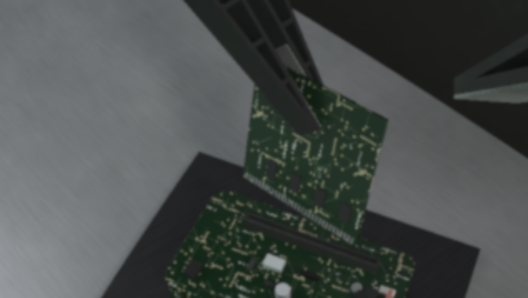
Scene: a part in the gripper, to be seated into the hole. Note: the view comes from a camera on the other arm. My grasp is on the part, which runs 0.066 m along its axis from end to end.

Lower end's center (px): (297, 209)
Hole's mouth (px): (310, 238)
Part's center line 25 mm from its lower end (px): (305, 166)
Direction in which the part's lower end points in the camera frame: [-0.20, 0.79, 0.58]
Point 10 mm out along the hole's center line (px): (311, 226)
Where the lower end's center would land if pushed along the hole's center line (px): (296, 235)
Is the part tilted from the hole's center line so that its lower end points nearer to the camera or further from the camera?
Nearer
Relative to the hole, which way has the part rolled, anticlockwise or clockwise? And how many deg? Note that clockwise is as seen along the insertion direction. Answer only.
17° clockwise
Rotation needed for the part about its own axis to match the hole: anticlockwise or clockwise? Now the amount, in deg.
17° anticlockwise
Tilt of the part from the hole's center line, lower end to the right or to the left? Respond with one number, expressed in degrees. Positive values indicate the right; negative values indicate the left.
-6
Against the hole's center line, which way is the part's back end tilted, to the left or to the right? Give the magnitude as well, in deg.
6° right
